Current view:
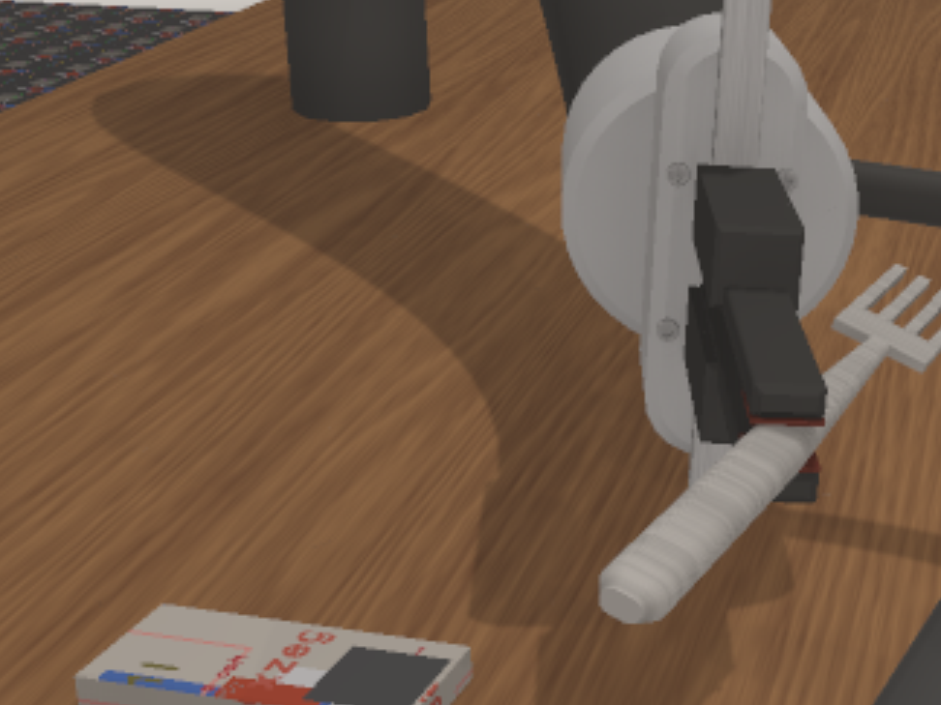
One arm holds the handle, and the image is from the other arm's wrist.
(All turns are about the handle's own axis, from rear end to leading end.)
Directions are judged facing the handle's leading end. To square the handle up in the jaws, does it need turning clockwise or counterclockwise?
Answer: counterclockwise
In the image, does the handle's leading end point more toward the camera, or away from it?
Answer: toward
